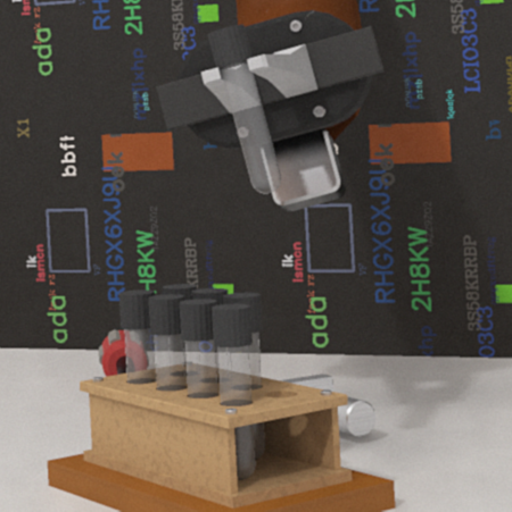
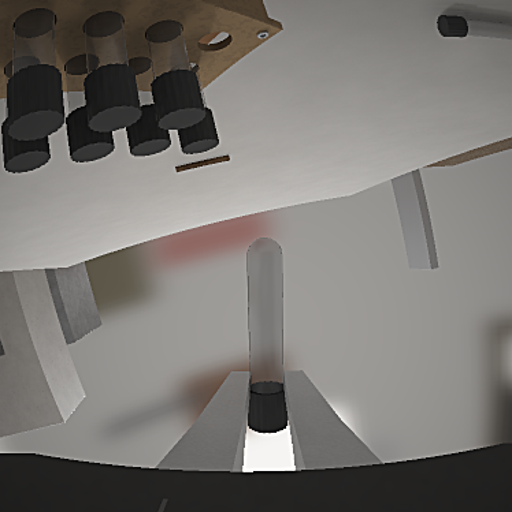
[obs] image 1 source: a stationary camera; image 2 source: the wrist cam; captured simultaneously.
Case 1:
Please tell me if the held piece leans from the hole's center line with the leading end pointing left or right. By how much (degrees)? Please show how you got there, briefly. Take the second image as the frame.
Leading end at (264, 237)
50 mm back along its center line: (267, 387)
If it were straight, that would be at (298, 380)
The difference has a component of 31.4 px left
At about 2.9 px/mm, that's 31.4 / 2.9 = 10.8 mm
Its tail end leans asin(10.8 / 50) = 12° that way, so its leading end points right
So: Right, 12°
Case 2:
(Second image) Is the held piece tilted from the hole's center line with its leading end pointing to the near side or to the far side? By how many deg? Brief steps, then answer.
If it were straight, the held piece would be seen about 88° from end-on
It's seen about 85° from end-on
Its tail end leans 88 - 85 = 3° to the near side, so its leading end points to the far side
So: Far side, 3°
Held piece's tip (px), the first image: (269, 192)
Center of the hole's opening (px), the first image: (280, 394)
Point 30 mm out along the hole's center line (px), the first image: (276, 315)
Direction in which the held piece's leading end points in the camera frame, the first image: [0.25, 0.96, -0.11]
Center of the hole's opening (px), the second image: (214, 42)
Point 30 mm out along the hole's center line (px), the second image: (232, 108)
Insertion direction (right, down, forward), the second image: [-0.23, -0.95, -0.23]
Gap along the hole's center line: 76.2 mm
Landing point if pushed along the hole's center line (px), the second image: (215, 41)
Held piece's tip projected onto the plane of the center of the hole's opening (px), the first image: (280, 394)
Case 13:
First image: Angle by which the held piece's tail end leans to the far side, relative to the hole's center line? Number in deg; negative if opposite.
5
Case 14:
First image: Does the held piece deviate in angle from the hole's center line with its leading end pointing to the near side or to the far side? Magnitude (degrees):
Near side, 5°
